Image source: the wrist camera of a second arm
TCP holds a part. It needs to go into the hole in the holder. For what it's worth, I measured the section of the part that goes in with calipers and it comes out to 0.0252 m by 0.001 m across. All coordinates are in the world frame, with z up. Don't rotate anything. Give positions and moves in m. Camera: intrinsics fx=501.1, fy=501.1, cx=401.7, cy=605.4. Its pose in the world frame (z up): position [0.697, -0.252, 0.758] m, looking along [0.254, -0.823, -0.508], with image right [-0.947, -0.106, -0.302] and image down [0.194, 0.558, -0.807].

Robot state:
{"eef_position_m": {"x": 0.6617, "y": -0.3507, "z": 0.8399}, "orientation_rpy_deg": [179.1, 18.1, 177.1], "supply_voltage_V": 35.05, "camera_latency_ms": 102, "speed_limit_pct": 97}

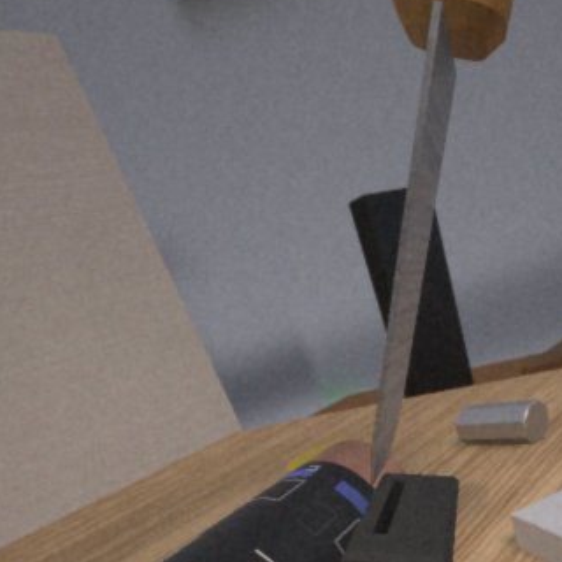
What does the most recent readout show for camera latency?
102 ms
